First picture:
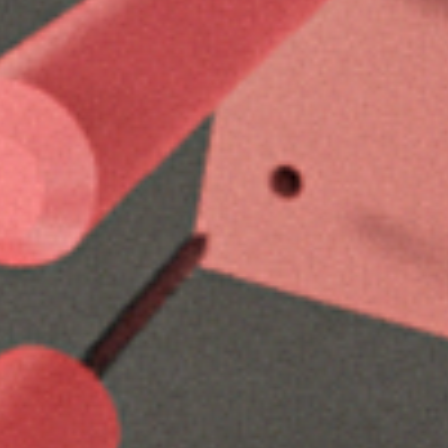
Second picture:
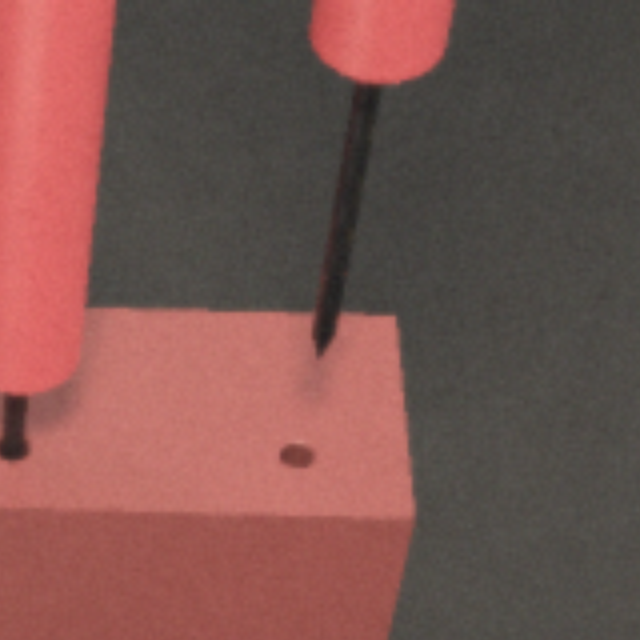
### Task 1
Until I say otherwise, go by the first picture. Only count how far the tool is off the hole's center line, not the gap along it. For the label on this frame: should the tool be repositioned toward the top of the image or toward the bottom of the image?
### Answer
Bottom

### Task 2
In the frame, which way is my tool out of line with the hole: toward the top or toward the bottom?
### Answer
top

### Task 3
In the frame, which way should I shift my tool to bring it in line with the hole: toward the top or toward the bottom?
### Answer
bottom

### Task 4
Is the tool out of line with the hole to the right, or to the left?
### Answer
left
